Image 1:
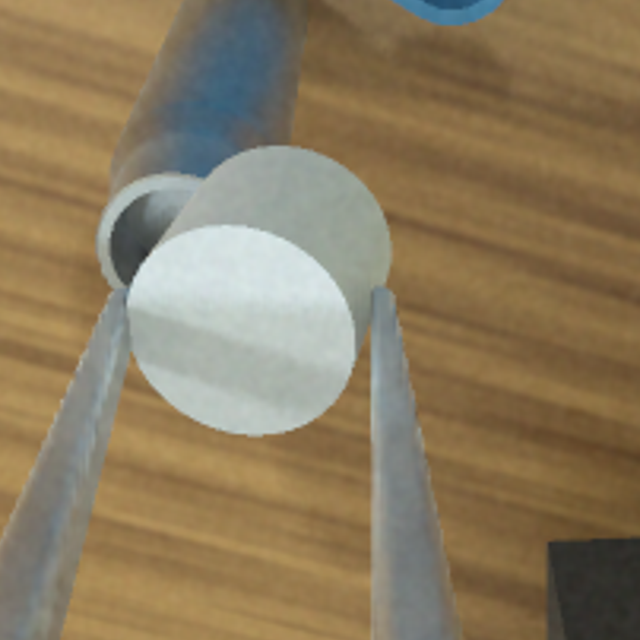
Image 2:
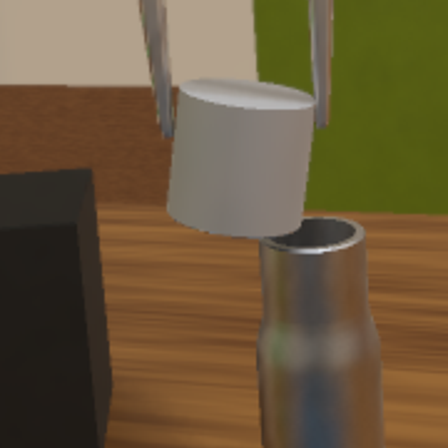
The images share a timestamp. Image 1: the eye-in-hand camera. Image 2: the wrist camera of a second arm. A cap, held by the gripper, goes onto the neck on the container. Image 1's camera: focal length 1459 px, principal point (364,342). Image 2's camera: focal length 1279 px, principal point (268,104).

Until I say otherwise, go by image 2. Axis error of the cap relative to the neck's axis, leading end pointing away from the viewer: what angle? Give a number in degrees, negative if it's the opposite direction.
-1.0
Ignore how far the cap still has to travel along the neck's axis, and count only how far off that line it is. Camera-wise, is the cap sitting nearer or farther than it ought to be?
nearer
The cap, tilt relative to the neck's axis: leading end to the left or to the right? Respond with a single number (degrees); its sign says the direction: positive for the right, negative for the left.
-10.0
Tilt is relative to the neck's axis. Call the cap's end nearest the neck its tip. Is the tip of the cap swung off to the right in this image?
No.
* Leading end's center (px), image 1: (288,243)
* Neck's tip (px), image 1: (176,251)
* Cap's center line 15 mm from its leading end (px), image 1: (253,307)
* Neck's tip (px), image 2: (311,232)
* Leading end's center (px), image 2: (234,216)
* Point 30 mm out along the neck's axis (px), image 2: (301,52)
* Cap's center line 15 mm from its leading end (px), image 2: (244,126)
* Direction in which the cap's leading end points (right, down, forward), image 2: [-0.11, 0.97, 0.21]
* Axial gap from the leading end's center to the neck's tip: 4 mm
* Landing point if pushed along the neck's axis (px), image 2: (235,242)
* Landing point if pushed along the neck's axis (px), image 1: (290,227)
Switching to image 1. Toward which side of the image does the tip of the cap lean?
Right
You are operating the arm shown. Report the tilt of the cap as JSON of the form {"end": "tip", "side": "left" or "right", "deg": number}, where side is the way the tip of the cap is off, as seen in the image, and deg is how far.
{"end": "tip", "side": "right", "deg": 9.4}
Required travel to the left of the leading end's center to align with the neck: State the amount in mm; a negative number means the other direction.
+11
